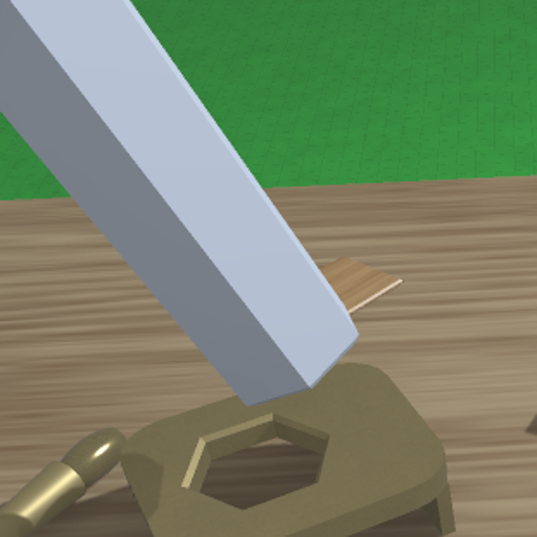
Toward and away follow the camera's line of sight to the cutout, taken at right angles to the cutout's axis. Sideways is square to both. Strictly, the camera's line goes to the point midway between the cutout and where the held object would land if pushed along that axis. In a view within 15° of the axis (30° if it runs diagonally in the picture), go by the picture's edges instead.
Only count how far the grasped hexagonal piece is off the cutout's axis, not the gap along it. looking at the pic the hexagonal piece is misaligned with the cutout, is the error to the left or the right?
to the right

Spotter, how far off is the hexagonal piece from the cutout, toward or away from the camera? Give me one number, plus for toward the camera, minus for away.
+5 mm

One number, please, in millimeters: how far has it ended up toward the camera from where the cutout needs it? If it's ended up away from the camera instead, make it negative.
+5 mm

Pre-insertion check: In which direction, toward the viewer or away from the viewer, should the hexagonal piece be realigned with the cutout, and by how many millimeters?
Away from the viewer, 5 mm

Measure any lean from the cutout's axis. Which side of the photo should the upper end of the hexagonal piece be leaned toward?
The right.

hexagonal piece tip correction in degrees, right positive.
-22

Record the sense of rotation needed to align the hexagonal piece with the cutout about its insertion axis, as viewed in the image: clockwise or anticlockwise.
clockwise
